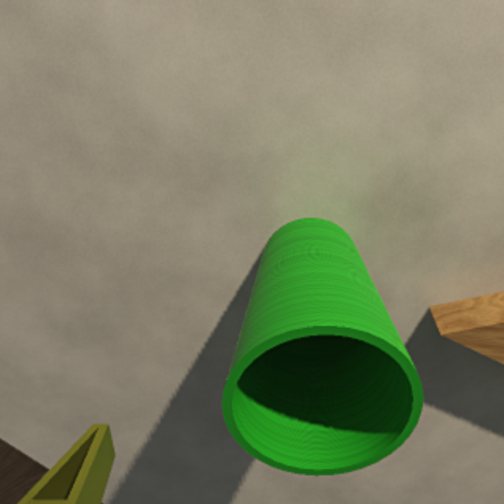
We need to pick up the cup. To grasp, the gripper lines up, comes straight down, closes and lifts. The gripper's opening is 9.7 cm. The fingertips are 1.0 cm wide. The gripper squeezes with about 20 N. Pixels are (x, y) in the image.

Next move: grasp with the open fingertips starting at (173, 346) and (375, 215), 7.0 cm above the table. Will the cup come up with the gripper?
No
